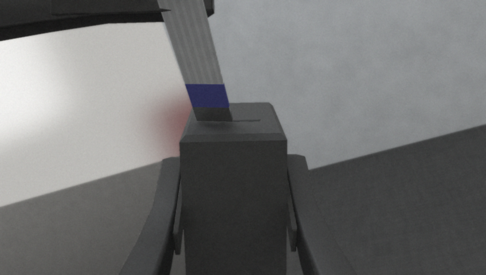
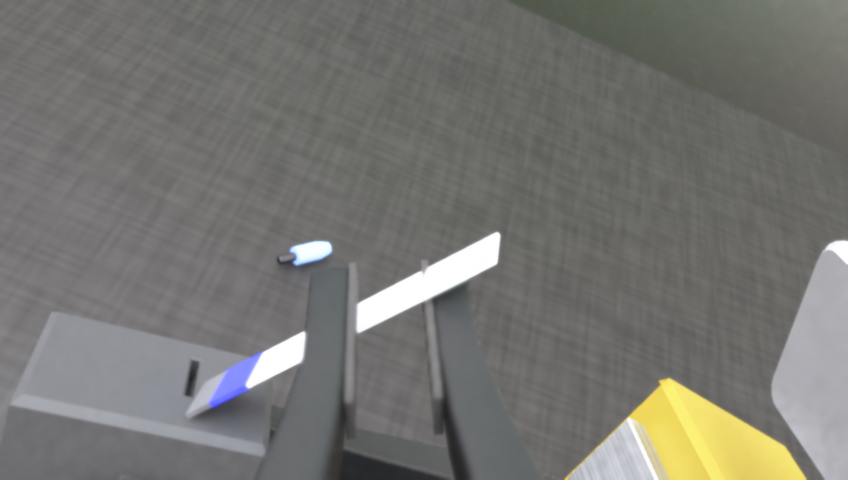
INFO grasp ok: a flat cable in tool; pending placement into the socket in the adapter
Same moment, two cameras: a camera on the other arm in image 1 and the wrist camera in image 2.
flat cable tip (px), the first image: (214, 120)
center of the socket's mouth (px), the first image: (240, 120)
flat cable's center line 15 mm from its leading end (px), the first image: (198, 62)
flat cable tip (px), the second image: (196, 399)
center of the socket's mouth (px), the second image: (193, 376)
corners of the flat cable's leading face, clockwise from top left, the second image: (205, 382), (208, 385), (188, 418), (184, 415)
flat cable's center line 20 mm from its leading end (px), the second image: (319, 337)
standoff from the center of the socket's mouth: 0.5 mm
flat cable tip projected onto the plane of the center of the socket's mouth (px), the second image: (195, 402)
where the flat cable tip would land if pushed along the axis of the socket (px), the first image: (215, 122)

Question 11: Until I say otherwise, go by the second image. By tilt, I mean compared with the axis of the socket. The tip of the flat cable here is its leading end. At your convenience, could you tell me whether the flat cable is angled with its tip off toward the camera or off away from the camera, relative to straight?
Away

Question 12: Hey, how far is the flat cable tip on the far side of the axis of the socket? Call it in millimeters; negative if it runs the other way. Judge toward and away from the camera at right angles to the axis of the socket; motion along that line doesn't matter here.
-4.9

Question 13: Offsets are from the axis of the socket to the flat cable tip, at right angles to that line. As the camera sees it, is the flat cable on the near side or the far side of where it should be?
the near side

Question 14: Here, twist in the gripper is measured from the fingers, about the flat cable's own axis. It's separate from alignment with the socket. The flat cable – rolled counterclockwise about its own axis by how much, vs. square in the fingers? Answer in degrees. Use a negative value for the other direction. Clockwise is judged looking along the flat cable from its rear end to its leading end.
-19

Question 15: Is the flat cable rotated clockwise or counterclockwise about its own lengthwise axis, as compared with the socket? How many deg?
14° clockwise

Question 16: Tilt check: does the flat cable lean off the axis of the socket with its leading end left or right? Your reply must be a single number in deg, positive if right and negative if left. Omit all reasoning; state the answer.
-35

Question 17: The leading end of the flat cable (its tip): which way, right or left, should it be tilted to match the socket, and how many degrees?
Right, 35°

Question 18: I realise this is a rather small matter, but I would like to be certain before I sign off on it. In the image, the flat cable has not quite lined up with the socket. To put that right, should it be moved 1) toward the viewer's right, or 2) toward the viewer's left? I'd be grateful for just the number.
2
